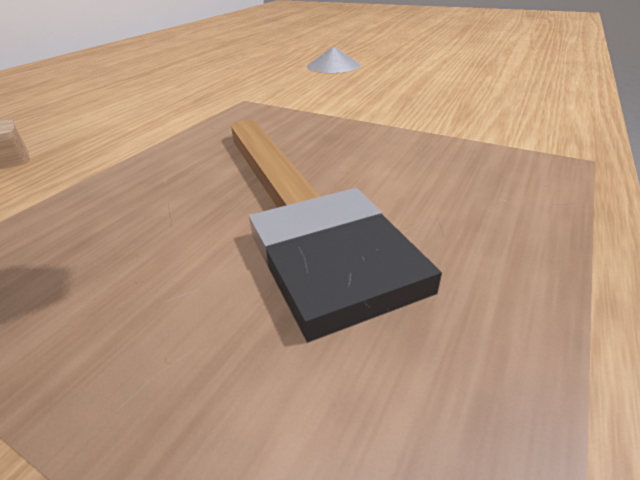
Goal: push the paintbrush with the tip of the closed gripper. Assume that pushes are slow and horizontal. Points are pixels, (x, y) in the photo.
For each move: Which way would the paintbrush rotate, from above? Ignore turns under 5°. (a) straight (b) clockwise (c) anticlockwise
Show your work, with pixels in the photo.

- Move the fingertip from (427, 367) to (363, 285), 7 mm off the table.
Center of mass: (305, 211)
The line of the push goes through the center of mass.
That leaves almost no lever to turn it.
Answer: a
